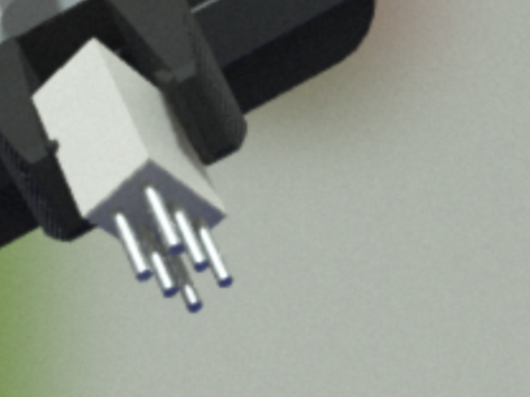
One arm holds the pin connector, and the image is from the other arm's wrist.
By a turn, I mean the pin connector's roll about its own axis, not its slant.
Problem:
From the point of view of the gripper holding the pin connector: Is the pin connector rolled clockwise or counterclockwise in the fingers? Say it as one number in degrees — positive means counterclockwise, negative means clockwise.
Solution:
-20
